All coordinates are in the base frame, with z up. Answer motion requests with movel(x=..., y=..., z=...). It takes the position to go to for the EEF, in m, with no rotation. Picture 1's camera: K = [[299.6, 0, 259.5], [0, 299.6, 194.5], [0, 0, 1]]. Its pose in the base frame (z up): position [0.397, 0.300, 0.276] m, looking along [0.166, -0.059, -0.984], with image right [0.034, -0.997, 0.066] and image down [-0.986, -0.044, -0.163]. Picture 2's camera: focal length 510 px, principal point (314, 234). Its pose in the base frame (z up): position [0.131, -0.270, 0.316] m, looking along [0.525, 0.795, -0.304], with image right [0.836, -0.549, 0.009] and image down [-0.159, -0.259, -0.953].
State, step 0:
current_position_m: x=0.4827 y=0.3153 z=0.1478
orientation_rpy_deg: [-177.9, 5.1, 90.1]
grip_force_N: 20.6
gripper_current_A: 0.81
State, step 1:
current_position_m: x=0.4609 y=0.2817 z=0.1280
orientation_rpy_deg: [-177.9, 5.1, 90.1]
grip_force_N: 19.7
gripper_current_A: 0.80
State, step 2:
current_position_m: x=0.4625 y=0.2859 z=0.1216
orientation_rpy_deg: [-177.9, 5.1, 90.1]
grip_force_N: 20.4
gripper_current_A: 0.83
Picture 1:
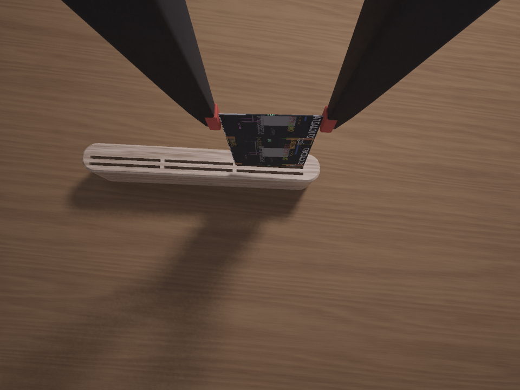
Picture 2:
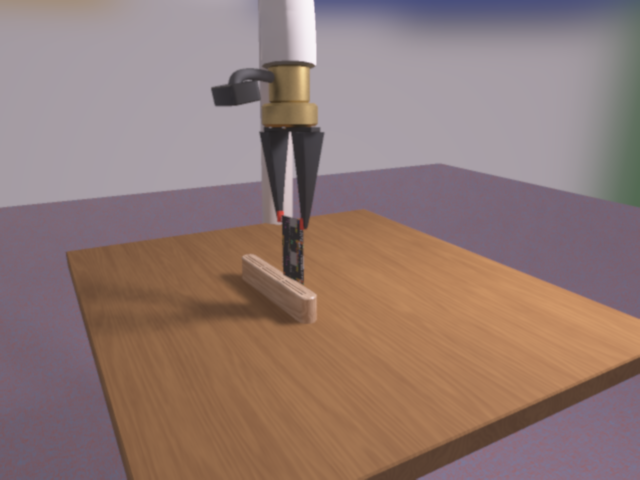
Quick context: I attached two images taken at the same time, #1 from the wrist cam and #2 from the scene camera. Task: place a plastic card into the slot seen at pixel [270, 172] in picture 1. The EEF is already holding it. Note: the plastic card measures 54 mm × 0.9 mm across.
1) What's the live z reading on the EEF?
0.1216

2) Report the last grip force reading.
20.4 N

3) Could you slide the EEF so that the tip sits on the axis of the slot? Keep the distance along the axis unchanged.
movel(x=0.4592, y=0.2842, z=0.1216)

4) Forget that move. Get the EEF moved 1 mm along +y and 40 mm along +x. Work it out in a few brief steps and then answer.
Now at x=0.4625 y=0.2859 z=0.1216
Move by x=0.0400 y=0.0010 z=0.0000
x: 0.4625 + 0.0400 = 0.5025
y: 0.2859 + 0.0010 = 0.2869
z: 0.1216 + 0.0000 = 0.1216
So: movel(x=0.5025, y=0.2869, z=0.1216)
